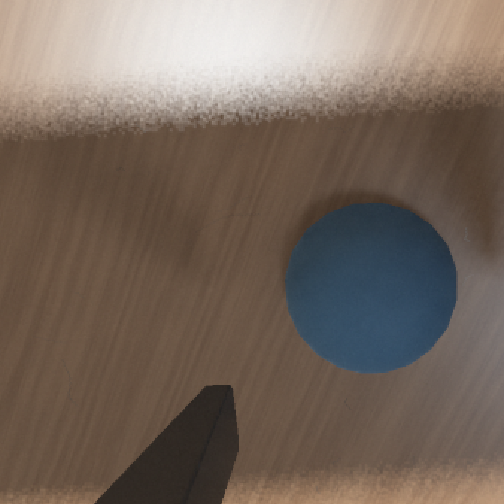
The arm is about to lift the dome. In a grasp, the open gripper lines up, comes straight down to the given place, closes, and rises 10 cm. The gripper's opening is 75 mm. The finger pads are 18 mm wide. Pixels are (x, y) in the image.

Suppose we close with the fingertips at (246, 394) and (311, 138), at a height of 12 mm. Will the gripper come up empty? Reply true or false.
true
